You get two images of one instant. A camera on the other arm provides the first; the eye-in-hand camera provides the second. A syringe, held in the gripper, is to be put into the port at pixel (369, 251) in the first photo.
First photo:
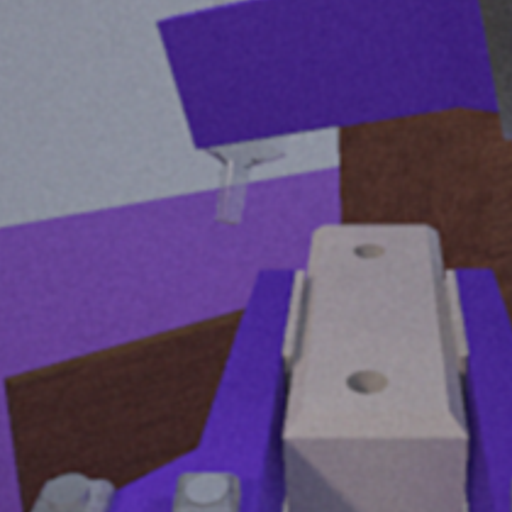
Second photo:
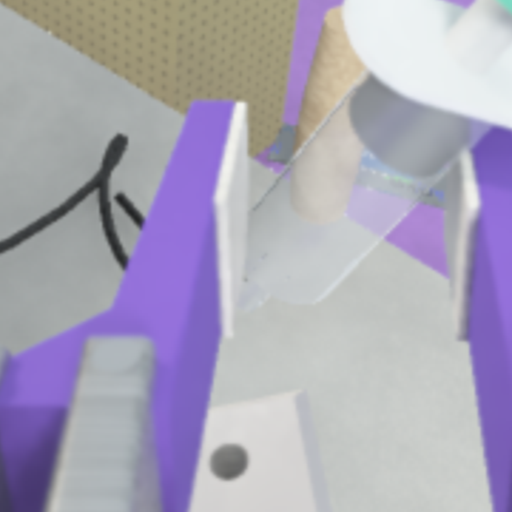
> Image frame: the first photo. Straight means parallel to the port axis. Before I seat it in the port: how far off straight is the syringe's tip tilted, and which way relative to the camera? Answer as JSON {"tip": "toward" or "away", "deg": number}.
{"tip": "toward", "deg": 31}
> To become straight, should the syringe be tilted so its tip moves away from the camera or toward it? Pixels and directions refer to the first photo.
It should be tilted so its tip moves away from the camera.
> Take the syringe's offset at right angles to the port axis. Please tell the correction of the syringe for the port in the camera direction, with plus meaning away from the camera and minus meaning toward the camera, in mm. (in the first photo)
-8.5 mm
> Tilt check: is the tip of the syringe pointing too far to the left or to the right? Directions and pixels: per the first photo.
left
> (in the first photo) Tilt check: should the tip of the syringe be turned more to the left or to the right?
right
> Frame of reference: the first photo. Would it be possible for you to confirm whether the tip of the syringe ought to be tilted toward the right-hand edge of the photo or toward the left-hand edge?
It ought to be tilted toward the right-hand edge.
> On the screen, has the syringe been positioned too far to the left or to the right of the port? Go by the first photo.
It has been positioned too far to the left.
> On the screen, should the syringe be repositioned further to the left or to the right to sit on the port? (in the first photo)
It should be repositioned further to the right.
